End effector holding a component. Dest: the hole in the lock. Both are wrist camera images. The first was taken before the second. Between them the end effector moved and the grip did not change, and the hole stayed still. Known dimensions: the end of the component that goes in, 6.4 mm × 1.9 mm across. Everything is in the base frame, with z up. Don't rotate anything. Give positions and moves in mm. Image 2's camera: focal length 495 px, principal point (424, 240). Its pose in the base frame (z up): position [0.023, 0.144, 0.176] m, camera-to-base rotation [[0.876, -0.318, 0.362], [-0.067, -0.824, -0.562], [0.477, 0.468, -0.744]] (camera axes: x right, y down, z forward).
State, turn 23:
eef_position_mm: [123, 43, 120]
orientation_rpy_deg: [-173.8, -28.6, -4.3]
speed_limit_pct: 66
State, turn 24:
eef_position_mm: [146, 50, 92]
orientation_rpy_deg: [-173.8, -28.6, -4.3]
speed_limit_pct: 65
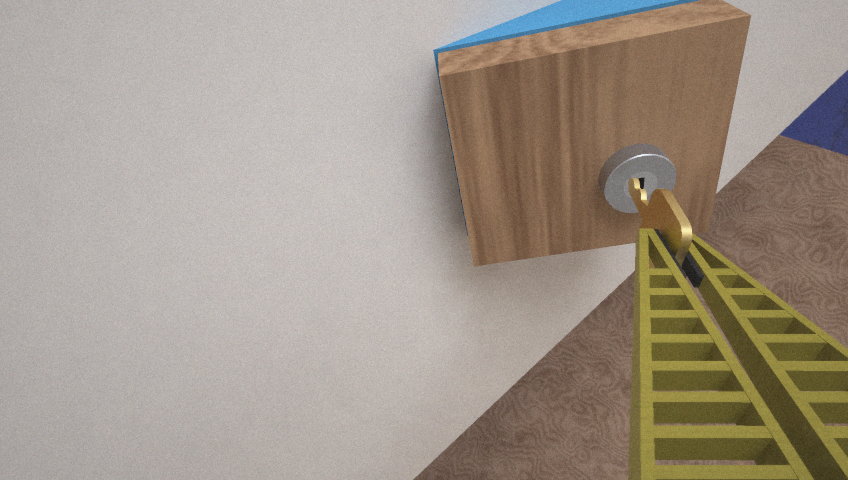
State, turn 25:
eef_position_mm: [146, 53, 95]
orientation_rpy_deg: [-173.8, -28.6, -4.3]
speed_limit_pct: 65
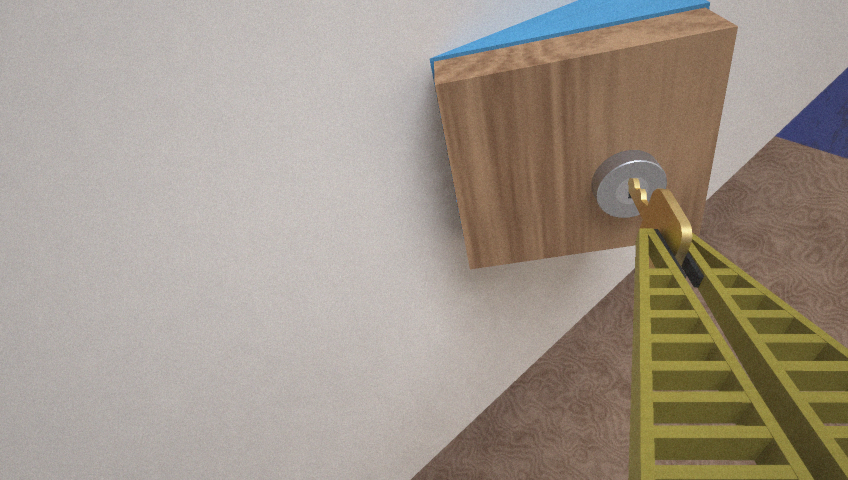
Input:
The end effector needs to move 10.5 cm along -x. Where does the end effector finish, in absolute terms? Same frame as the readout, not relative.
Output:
[41, 53, 95]

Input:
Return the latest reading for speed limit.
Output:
65%

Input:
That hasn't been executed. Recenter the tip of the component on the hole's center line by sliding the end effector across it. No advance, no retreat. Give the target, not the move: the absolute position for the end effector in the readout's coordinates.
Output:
[150, 43, 97]
